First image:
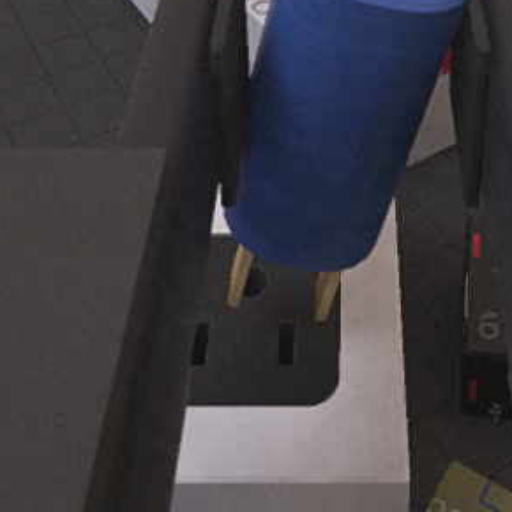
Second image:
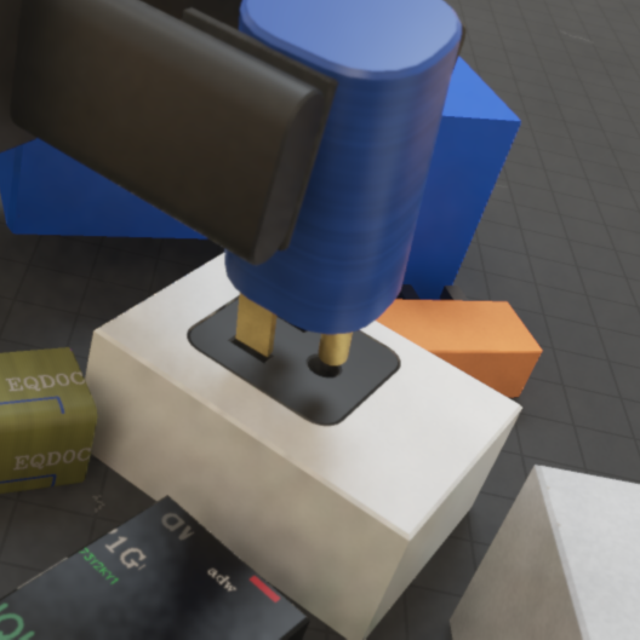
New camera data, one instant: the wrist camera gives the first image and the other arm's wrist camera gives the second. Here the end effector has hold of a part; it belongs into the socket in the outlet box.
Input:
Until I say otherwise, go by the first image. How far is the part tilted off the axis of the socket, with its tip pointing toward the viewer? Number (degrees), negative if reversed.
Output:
-3
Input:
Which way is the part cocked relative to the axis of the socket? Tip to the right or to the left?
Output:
left
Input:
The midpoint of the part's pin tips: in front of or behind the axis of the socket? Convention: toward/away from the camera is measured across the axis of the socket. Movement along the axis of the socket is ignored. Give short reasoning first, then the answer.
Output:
The first image: tip at (279, 267), socket at (246, 311)
The second image: tip at (302, 338), socket at (295, 348)
Let g be the gap along the axis, d the offset away from the first image's camera, and s the offset to the right in the first image
s ≈ 5.3 mm
In the first image it looks 5.5 mm out along the axis: 0.64 g + 0.77 d - 0.02 s = 5.5
In the second image it looks 1.8 mm out along the axis: 0.8 g - 0.15 d - 0.58 s = 1.8
Solving: g = 6.5 mm, d = 1.9 mm
So: behind
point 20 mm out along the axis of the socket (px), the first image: (240, 214)
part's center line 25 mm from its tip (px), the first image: (317, 146)
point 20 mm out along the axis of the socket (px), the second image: (327, 252)
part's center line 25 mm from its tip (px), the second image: (319, 225)
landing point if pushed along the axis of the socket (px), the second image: (292, 368)
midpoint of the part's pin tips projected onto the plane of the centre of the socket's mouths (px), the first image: (281, 297)
